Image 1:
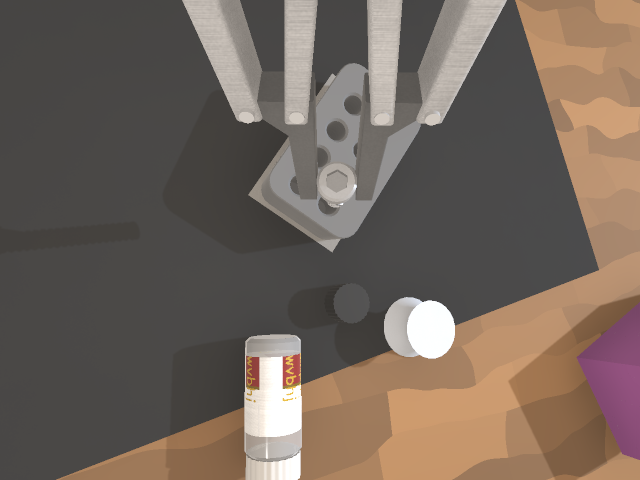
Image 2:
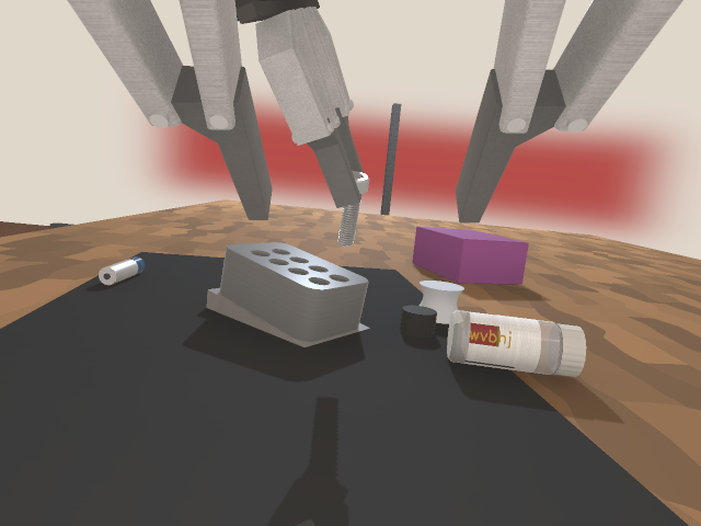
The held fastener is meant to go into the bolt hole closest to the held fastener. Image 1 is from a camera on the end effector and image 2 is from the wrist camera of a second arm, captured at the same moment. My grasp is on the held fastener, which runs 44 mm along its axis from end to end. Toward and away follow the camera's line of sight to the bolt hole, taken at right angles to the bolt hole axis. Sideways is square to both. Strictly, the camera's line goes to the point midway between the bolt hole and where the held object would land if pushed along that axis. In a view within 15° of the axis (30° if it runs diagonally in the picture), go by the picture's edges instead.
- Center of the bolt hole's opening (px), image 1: [328, 204]
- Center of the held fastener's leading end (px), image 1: [335, 197]
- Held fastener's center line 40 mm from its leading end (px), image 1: [336, 183]
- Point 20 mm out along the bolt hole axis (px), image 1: [339, 199]
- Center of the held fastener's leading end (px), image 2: [345, 242]
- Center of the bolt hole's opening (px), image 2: [339, 278]
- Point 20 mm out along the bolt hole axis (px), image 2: [345, 248]
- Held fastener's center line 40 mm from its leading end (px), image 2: [355, 182]
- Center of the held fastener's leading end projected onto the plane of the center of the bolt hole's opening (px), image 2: [337, 279]
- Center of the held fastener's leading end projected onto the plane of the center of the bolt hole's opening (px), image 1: [322, 203]
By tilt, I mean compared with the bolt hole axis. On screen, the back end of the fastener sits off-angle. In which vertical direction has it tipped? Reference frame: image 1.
Up
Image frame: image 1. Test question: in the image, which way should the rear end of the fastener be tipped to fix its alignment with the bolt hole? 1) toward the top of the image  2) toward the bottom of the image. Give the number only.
2
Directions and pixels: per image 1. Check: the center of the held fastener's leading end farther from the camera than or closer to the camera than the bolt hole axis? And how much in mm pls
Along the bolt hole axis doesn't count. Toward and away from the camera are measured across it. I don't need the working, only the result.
Closer, 3 mm
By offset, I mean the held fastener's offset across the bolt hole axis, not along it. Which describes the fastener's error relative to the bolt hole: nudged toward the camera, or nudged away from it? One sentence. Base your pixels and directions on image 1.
It's nudged toward the camera.
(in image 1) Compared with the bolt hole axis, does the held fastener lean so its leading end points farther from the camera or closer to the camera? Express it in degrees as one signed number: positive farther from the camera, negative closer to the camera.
15
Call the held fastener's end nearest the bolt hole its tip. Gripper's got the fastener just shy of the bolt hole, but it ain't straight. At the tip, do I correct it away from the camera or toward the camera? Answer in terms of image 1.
Toward
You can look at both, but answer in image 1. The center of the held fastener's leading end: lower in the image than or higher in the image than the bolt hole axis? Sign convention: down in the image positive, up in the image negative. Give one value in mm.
-2
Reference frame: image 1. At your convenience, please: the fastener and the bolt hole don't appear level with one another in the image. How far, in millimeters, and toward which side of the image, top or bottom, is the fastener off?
Toward the top, 2 mm
